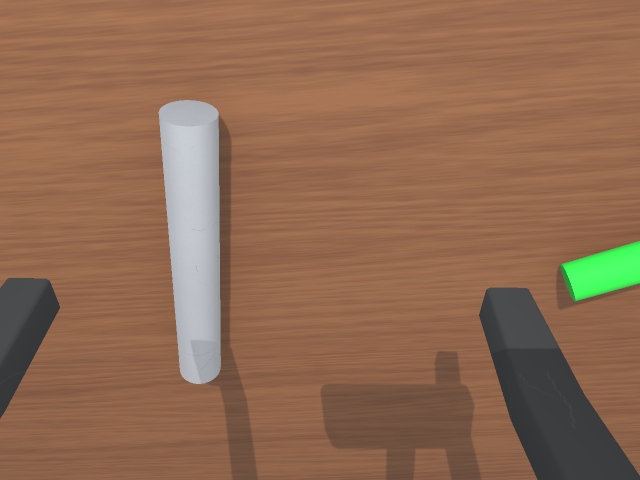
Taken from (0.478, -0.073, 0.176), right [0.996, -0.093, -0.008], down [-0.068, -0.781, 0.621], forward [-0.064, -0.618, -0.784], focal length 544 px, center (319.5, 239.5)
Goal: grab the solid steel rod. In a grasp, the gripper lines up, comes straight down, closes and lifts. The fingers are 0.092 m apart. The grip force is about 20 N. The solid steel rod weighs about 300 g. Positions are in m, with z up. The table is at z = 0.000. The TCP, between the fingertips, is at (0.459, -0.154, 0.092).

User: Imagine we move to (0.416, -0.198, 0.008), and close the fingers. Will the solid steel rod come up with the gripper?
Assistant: Yes

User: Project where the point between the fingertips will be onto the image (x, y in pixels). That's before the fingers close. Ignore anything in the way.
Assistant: (193, 232)

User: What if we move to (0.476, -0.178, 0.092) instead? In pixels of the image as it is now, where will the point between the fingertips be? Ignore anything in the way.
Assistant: (354, 363)

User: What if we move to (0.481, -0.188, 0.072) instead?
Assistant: (369, 329)

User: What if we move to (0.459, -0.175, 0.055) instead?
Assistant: (290, 258)

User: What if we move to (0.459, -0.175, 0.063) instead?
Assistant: (289, 278)
